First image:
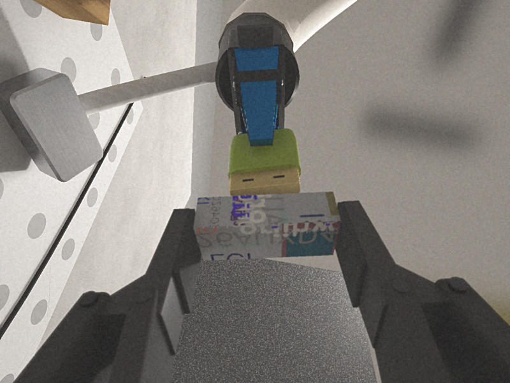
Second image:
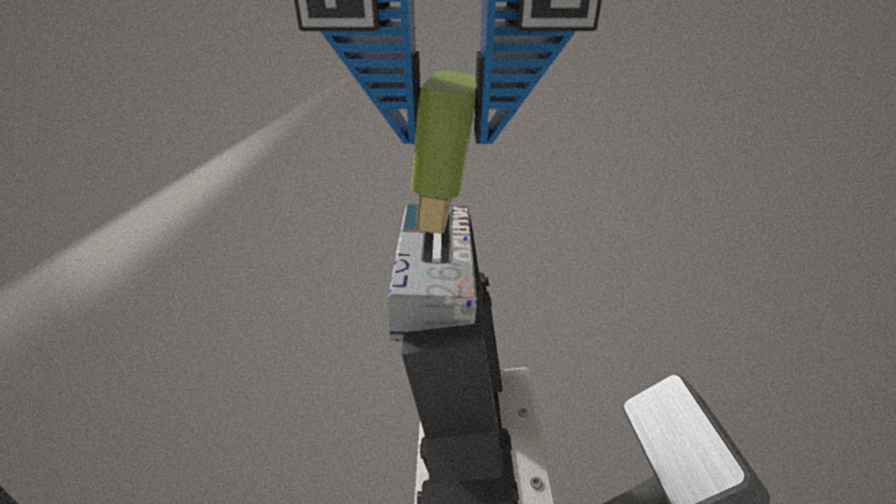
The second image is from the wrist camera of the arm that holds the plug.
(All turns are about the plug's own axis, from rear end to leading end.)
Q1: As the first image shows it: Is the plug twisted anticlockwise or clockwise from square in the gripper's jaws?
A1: Anticlockwise
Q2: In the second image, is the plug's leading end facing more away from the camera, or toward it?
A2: Away
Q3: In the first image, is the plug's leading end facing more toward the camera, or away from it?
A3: Toward
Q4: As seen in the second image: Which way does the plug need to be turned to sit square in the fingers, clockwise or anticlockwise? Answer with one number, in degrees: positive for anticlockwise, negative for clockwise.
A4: 6
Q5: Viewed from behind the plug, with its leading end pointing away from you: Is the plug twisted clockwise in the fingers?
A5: Yes
